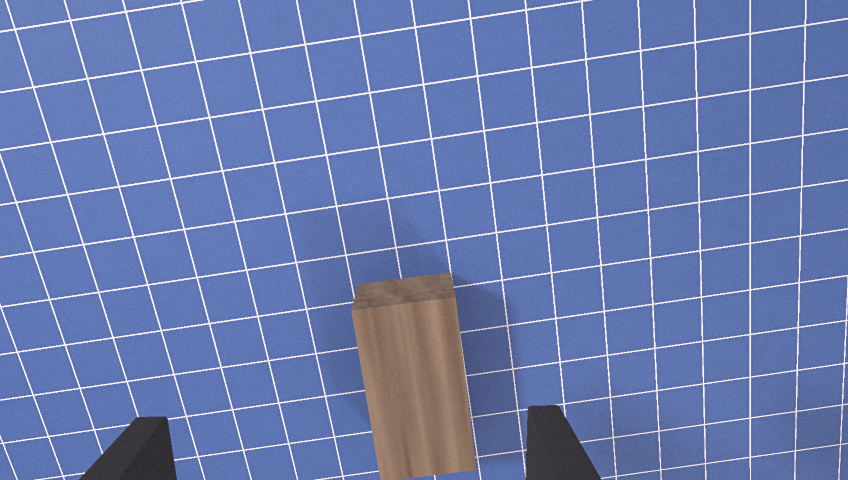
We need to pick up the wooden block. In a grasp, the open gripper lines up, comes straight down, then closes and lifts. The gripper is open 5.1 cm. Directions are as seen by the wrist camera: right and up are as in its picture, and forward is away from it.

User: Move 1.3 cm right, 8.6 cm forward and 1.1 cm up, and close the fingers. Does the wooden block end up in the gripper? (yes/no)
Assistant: yes

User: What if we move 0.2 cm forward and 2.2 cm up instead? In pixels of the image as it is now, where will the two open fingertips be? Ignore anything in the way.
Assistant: (183, 329) and (523, 320)

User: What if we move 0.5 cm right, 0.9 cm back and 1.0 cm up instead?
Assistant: (187, 435) and (577, 423)

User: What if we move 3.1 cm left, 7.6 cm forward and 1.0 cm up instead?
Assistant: (182, 332) and (367, 328)
